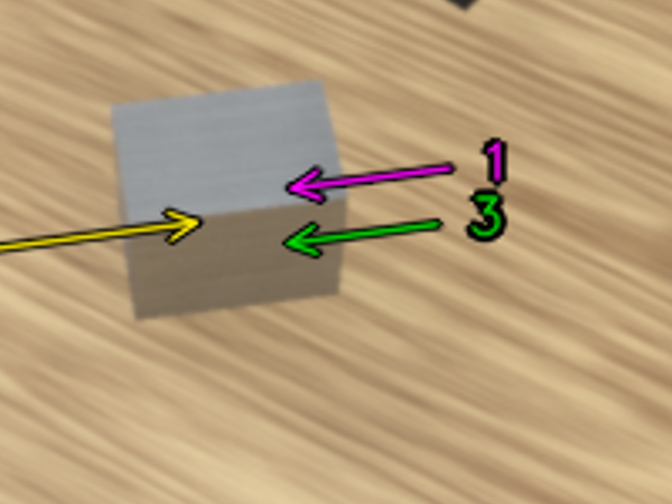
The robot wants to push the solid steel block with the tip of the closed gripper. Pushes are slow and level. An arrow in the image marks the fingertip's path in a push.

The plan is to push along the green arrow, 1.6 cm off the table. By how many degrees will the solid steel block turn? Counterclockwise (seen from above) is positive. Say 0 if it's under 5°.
-26

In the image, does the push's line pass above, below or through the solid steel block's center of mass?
Below it

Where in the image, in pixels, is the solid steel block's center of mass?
(227, 201)

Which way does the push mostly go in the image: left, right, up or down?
left

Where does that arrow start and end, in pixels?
From (437, 224) to (288, 243)
